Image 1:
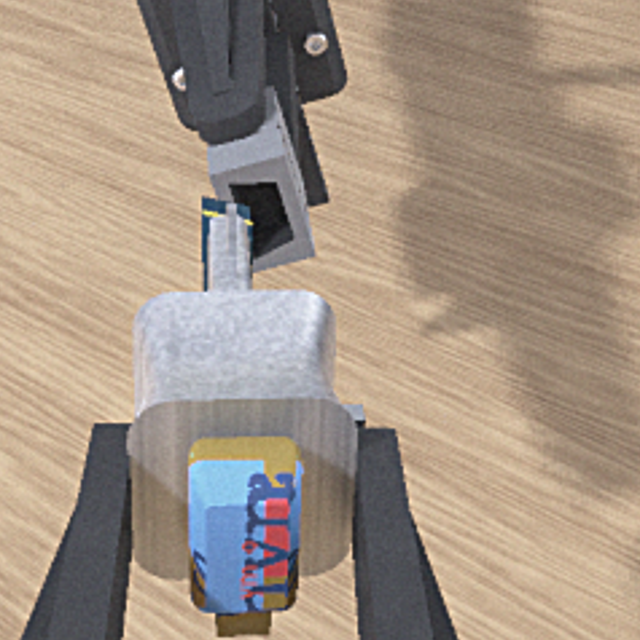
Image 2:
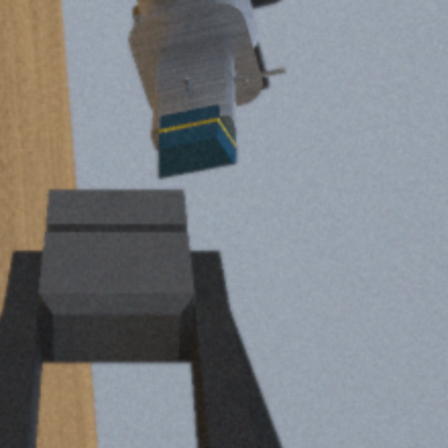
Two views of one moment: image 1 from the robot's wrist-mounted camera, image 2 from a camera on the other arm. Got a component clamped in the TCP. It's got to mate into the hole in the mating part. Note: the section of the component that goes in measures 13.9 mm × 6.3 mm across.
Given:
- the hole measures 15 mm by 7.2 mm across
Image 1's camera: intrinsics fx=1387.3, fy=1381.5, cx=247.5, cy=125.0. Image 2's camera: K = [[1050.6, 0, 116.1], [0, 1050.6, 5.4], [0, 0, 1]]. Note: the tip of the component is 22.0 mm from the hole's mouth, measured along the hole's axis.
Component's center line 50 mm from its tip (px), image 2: [197, 21]
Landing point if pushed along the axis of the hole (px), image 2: [202, 241]
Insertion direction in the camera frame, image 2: [0.00, 0.44, -0.90]
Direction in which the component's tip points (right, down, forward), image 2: [-0.08, 0.45, -0.89]

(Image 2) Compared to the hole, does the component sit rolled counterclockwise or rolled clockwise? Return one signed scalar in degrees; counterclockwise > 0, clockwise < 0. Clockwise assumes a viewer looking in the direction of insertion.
-17

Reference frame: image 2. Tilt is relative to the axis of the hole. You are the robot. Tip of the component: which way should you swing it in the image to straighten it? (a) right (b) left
a
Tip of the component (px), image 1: [225, 238]
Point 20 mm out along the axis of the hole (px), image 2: [116, 146]

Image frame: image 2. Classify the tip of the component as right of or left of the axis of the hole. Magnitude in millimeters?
Right, 12.5 mm

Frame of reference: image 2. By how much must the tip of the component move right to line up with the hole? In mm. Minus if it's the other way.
-12.5
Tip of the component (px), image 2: [192, 157]
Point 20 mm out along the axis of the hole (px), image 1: [273, 294]
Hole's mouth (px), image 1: [263, 216]
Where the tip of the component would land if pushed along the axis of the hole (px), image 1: [218, 155]
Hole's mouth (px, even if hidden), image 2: [116, 222]

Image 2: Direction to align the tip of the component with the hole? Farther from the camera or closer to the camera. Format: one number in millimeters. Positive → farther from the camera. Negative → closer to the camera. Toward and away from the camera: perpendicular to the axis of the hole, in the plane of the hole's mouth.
-4.3

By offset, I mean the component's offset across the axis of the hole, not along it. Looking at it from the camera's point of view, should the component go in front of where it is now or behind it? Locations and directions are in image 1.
behind

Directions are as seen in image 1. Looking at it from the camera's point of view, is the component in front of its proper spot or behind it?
front

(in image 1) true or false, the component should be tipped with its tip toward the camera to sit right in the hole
true
